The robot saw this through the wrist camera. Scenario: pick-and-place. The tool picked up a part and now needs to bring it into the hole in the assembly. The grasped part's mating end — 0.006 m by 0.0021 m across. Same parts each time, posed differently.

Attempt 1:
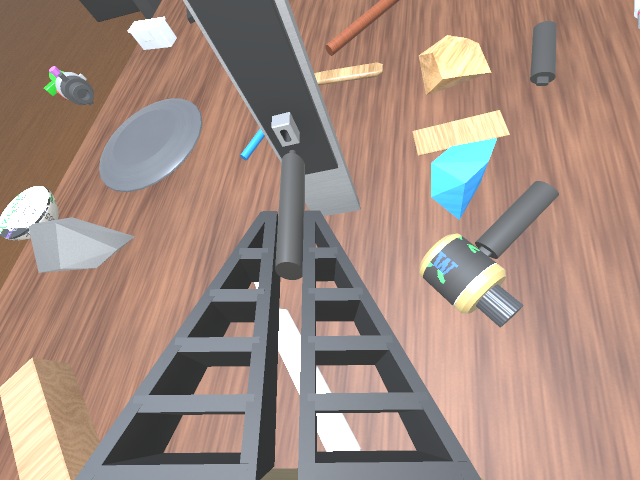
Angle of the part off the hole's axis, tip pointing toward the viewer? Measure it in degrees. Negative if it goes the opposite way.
-4

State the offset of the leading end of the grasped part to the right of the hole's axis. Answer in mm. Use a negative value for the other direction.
3.3

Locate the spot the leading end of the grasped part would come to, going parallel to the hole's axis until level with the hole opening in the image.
(294, 137)

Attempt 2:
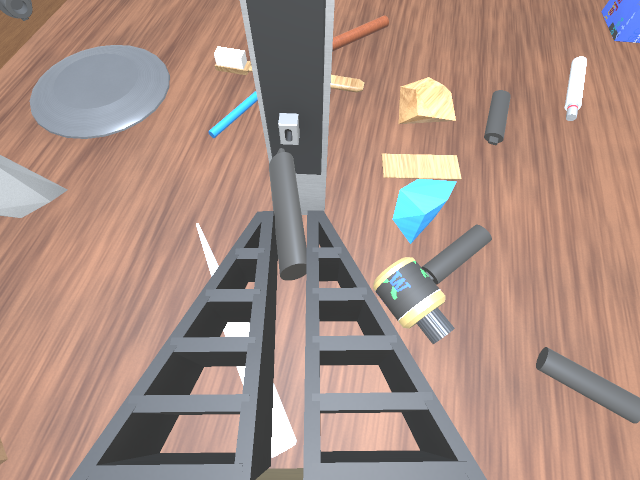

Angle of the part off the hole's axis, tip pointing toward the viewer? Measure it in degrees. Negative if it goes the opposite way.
-4

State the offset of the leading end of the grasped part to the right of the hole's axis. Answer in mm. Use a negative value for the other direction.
-2.4

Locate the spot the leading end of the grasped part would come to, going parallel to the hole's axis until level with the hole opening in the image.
(283, 130)

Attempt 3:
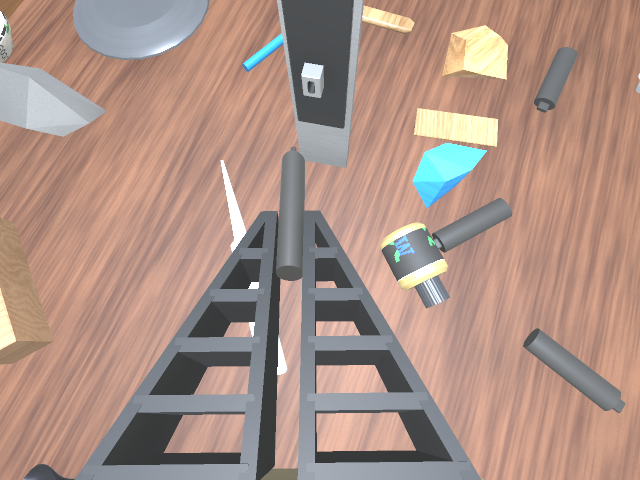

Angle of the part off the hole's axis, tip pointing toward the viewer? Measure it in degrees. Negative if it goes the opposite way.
-14

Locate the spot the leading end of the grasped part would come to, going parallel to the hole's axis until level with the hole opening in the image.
(310, 91)

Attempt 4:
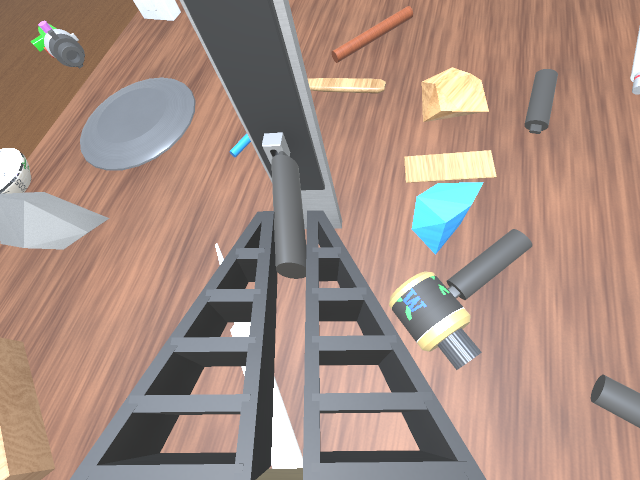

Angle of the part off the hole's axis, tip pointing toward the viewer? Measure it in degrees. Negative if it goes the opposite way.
-8

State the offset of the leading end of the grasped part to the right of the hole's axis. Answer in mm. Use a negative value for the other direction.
3.4

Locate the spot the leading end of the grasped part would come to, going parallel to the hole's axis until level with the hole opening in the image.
(284, 154)

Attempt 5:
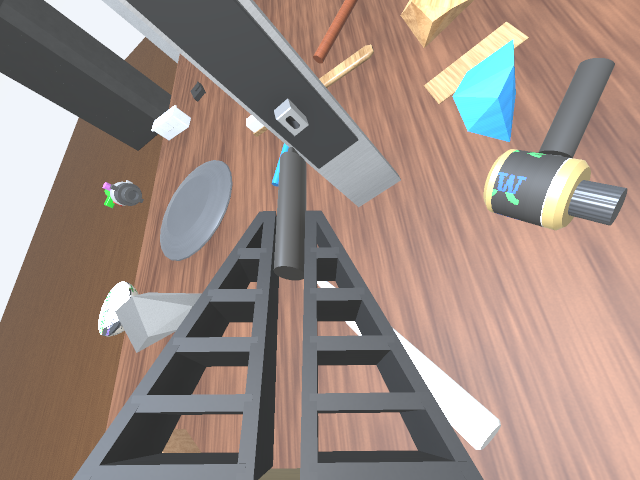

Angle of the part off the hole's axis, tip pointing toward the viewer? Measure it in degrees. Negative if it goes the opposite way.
6

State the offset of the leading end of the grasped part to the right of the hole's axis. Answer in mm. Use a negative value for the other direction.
-2.6

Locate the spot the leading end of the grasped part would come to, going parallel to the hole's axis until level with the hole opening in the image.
(288, 132)

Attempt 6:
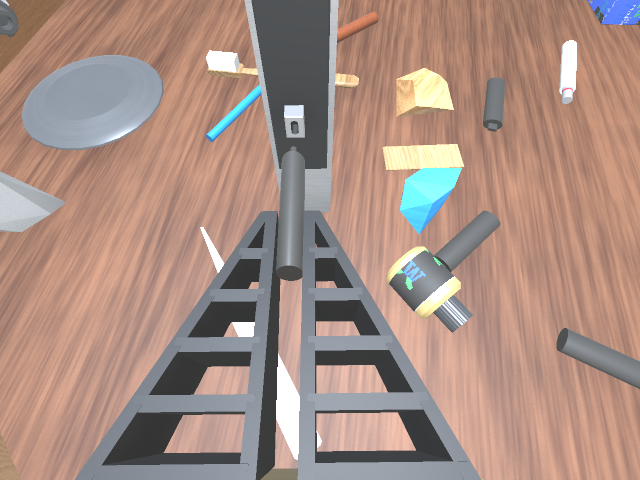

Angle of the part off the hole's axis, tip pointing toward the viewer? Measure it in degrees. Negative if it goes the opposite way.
0

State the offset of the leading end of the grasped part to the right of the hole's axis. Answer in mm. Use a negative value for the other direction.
0.0

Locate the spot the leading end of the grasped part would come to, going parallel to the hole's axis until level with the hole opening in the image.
(294, 127)

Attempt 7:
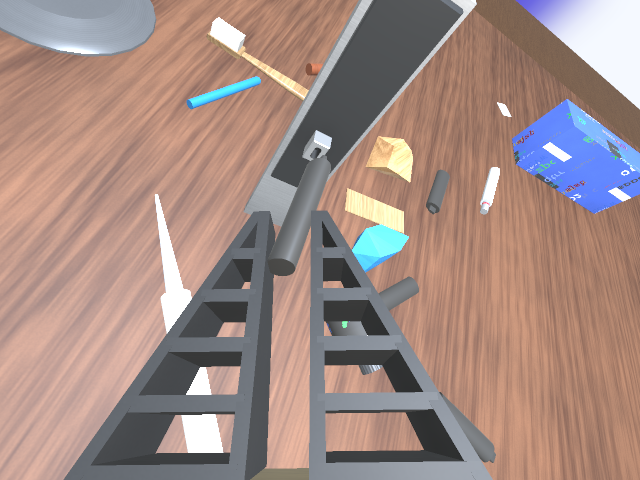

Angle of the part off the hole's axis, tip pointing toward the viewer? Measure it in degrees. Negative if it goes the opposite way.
-2

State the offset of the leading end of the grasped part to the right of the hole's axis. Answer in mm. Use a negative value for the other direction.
2.8

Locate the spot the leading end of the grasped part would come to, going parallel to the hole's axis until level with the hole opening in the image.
(324, 144)

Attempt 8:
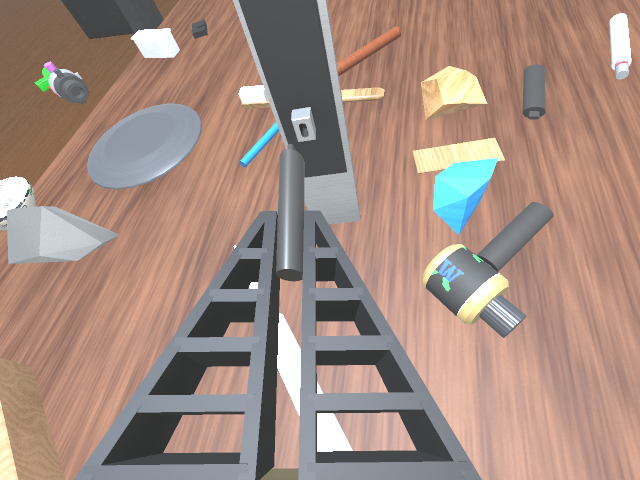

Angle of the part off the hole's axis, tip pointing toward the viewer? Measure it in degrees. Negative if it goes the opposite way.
9

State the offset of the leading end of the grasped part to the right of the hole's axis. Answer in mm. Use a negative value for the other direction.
-3.9

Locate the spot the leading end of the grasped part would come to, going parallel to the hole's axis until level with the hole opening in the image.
(293, 127)
